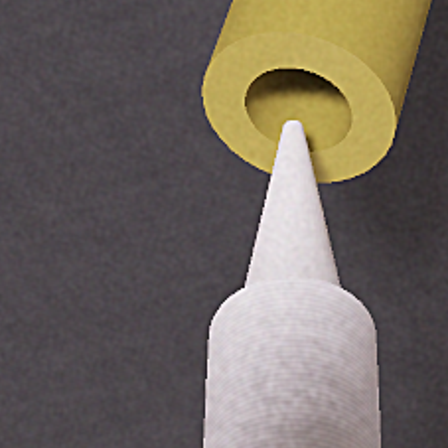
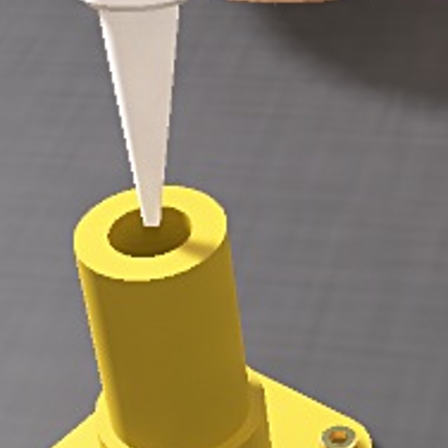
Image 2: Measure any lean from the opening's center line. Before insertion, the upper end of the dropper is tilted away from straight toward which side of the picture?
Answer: Right
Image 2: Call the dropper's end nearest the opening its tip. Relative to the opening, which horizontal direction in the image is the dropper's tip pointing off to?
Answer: Left
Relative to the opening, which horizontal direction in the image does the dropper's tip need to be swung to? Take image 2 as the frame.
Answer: Right
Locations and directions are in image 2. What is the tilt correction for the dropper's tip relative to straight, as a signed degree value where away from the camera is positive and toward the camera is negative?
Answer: +14°
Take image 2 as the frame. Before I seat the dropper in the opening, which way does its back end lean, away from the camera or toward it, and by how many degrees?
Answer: Away from the camera, by 14 degrees.
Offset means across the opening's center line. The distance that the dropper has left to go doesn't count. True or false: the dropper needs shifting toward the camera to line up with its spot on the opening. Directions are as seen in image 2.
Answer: False
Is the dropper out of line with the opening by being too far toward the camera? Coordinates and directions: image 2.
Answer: Yes
